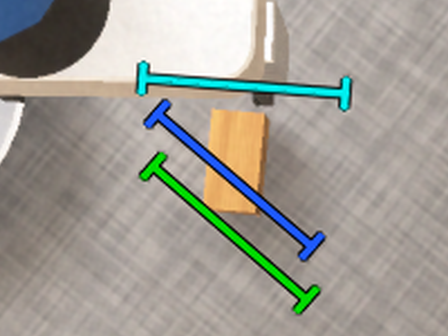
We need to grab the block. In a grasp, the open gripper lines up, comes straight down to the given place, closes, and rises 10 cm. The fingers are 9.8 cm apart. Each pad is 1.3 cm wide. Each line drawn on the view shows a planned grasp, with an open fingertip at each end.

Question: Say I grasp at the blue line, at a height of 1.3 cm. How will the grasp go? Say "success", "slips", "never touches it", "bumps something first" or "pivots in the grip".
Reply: success
